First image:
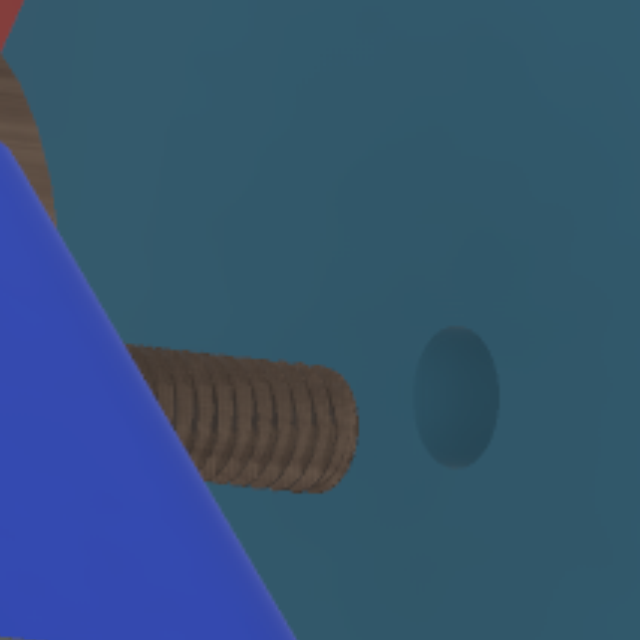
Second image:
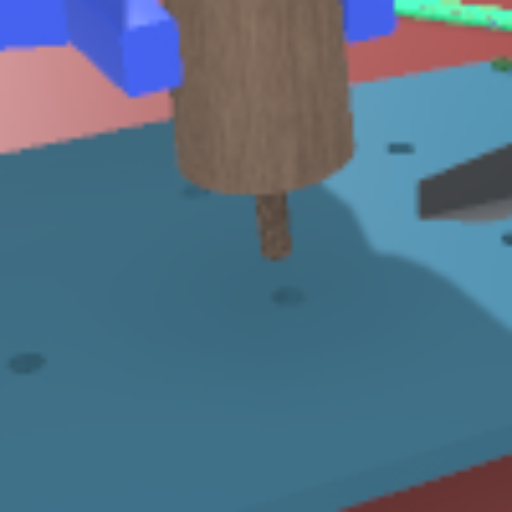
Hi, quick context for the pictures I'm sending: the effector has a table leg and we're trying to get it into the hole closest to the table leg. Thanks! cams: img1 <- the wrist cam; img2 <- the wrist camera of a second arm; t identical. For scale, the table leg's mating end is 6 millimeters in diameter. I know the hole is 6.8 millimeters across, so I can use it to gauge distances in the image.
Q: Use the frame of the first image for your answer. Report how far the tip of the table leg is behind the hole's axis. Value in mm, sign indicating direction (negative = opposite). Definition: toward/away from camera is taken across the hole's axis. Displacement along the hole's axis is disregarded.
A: -2.5
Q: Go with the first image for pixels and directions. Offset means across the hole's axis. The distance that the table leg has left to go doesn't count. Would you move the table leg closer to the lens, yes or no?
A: No
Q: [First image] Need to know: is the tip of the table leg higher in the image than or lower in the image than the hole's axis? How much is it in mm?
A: 1.8 mm lower
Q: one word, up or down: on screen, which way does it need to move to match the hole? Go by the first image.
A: up
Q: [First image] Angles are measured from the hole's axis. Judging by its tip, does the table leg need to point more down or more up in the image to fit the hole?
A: up
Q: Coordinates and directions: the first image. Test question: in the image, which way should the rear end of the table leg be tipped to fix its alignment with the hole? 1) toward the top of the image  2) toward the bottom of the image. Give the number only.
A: 2
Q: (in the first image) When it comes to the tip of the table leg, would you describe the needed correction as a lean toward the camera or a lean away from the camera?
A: Toward
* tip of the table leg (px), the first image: (322, 430)
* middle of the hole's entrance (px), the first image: (454, 397)
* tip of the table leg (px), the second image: (276, 252)
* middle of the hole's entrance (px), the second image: (288, 296)
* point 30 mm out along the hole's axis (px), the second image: (283, 150)
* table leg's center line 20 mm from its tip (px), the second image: (266, 157)
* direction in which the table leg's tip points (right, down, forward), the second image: [0.04, 0.83, 0.56]
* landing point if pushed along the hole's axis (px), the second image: (278, 290)
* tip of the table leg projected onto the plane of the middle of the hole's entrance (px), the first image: (487, 437)
